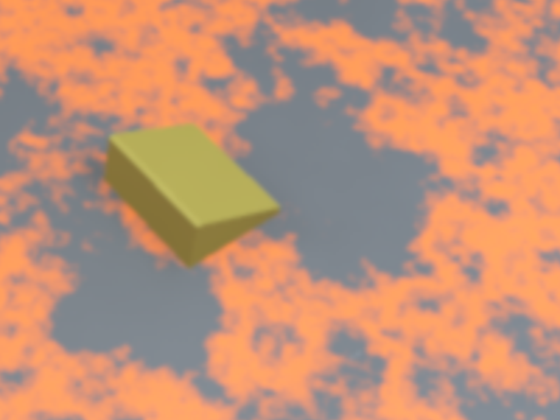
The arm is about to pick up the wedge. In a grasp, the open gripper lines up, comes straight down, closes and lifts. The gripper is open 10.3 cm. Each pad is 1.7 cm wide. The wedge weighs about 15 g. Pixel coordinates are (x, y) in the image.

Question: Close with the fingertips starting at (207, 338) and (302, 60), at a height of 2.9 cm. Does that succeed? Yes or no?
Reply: No
